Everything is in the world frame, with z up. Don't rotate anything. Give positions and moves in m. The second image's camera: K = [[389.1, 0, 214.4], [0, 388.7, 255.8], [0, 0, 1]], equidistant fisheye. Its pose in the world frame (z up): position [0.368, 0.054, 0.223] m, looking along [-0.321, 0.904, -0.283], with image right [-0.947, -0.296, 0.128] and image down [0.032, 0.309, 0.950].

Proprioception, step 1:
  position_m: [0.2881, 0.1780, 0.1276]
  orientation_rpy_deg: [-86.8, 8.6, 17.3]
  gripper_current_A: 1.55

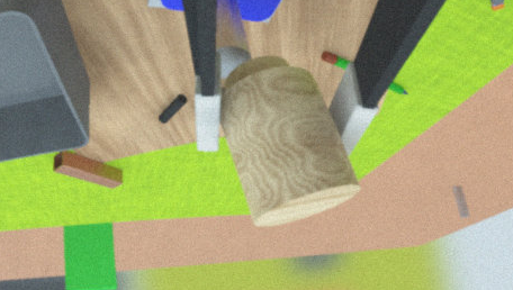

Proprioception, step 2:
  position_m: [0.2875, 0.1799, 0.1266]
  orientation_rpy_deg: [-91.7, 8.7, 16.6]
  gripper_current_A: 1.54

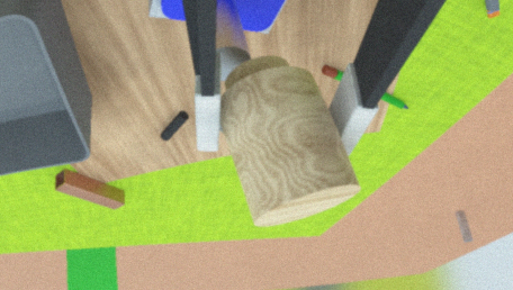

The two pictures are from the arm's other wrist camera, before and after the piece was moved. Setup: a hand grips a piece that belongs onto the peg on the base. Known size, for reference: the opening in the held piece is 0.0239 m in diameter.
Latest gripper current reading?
1.54 A
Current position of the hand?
[0.2875, 0.1799, 0.1266]
